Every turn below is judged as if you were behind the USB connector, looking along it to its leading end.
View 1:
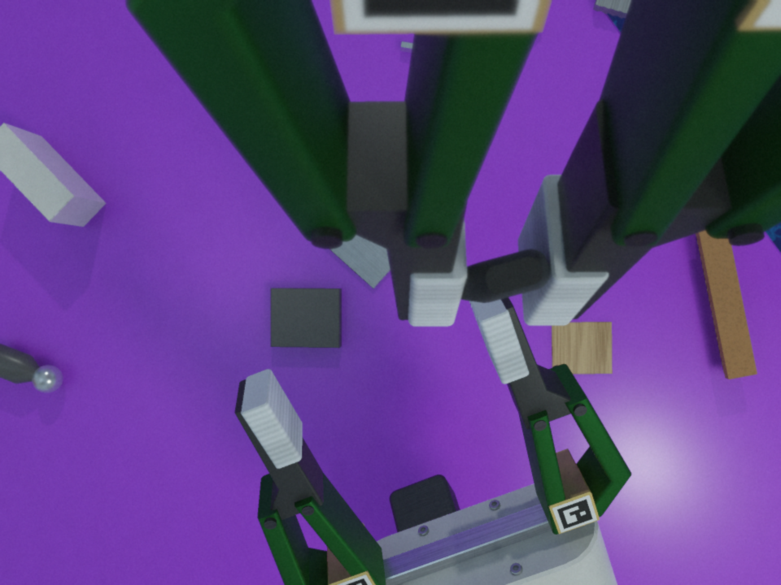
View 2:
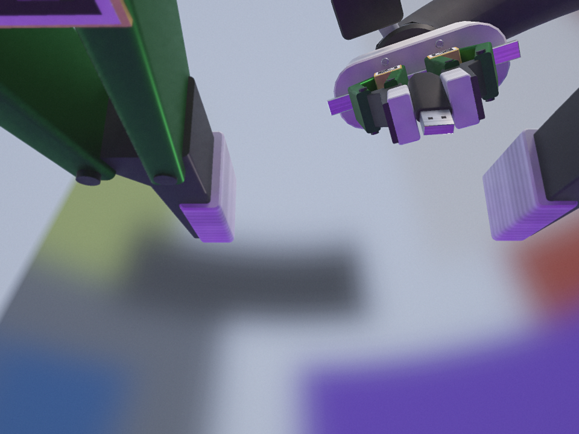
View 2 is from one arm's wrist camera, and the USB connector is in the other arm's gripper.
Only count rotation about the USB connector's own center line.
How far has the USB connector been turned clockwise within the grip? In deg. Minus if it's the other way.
-15

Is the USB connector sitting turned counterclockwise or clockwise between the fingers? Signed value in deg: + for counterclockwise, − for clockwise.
15
